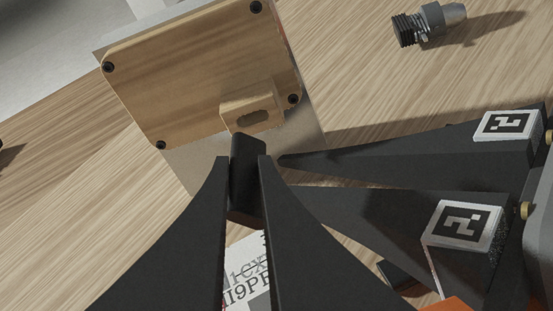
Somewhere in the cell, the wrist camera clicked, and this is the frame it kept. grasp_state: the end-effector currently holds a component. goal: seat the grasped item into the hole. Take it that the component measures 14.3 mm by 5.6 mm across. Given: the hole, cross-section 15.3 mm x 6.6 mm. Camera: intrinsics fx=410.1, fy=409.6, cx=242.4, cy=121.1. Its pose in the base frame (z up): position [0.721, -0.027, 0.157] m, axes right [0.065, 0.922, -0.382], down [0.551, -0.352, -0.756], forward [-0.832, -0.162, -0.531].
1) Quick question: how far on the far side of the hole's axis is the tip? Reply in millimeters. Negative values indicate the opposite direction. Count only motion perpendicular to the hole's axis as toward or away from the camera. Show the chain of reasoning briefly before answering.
Tip at (249, 141), hole at (252, 119)
Gap along the axis ≈ 25.1 mm
Pushed straight in, it lands at (247, 106)
Its miss has a component of 13.1 px nearer to the camera
Scale that way ≈ 1.86 px/mm
Offset = 13.1 / 1.86 = 7.0 mm
So: -7.0

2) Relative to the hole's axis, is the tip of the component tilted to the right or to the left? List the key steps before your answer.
Tip at (249, 141)
30 mm back along its center line: (246, 197)
If it were straight, that would be at (251, 196)
The difference has a component of 4.4 px to the left
At about 3.01 px/mm, that's 4.4 / 3.01 = 1.5 mm
Its rear end leans asin(1.5 / 30) = 3° that way, so its tip points to the right
So: right

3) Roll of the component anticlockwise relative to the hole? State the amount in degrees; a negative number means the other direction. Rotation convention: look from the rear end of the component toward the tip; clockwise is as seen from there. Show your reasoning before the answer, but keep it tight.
Across its tip, its midline runs from (232, 134) to (265, 147)
Matched to the hole, that would run from (232, 145) to (266, 135)
So it's rolled about 48° clockwise
So: -48

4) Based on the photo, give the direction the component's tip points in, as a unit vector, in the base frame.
[-0.99, 0.11, 0.00]

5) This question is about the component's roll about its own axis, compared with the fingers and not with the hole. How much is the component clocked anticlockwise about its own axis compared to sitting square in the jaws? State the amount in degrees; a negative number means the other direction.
-27

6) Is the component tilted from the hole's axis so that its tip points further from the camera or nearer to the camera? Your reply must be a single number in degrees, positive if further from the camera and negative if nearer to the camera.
-1

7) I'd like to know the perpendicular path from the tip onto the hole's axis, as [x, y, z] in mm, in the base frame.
[0.0, -0.6, -7.3]

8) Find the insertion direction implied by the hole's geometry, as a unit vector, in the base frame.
[-1.00, 0.06, 0.00]

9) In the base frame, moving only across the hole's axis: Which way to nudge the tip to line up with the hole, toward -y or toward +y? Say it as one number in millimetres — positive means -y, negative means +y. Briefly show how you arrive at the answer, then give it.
Move to the right ≈ 1.9 mm, along [0.06, 0.94, -0.34]
Move further from the camera ≈ 7.0 mm, along [-0.02, -0.34, -0.94]
y: 1.9 × 0.94 + 7.0 × -0.34 = -0.6 mm
So: 0.6

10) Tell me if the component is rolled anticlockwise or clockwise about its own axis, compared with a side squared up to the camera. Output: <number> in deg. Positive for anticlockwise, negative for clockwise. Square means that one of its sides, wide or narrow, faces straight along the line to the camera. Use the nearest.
-24

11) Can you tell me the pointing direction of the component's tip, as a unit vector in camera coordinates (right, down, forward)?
[0.04, -0.59, 0.81]

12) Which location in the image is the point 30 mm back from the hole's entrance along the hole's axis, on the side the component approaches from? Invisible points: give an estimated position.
(255, 162)

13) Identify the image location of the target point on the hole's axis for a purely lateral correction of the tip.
(254, 154)

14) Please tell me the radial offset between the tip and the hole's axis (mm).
7.3
